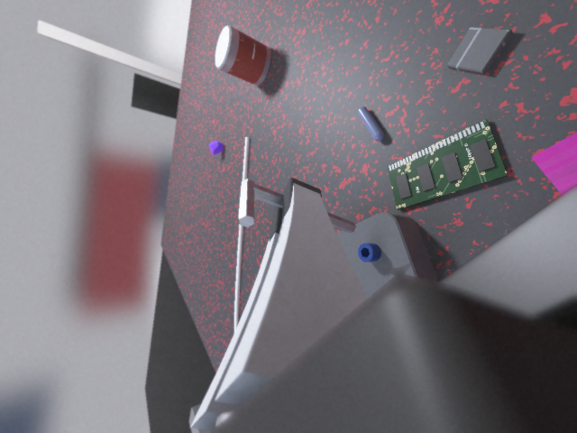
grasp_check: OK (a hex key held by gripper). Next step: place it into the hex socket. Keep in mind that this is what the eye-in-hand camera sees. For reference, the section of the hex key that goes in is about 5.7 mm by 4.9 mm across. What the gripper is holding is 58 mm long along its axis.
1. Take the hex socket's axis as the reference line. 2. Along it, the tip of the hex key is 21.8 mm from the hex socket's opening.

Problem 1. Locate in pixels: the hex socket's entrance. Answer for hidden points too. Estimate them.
(365, 252)
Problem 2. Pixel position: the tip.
(352, 228)
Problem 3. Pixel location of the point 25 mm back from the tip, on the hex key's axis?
(310, 212)
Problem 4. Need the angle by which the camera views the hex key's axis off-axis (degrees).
52
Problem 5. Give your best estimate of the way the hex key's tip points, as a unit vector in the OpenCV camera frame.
[0.86, 0.31, 0.41]
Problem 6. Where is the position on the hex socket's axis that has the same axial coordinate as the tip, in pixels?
(338, 253)
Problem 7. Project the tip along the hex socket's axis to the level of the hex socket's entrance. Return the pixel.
(378, 229)
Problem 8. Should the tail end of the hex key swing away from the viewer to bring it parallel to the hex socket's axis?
no
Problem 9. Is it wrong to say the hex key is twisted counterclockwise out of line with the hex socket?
No
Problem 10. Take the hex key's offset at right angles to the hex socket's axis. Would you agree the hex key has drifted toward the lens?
Yes
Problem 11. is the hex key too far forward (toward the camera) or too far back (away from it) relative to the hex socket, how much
too far forward, 9.4 mm
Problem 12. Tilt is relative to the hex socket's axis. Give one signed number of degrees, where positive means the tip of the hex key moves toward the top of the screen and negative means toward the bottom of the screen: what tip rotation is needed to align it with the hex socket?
15
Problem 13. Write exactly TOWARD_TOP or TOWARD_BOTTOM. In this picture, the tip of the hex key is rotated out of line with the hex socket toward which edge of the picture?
TOWARD_BOTTOM
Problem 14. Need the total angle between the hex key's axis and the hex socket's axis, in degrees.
18
